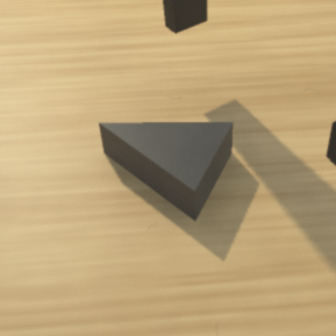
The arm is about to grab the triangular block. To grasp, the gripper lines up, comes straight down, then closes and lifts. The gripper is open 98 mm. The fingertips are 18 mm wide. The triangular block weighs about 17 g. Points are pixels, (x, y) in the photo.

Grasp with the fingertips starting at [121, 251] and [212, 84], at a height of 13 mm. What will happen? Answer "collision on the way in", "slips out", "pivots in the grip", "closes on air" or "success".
success
